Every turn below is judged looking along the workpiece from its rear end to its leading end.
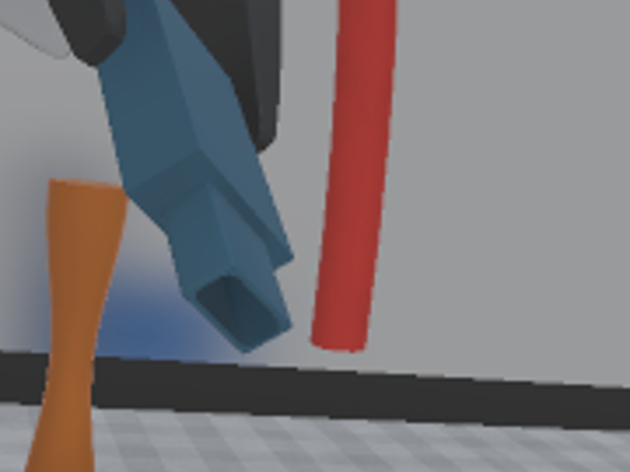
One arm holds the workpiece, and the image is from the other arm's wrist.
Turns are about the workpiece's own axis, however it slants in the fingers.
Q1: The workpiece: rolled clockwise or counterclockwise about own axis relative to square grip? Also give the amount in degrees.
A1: Counterclockwise, 15°

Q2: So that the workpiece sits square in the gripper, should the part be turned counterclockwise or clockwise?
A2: Clockwise

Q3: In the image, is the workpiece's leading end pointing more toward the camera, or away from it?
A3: Toward
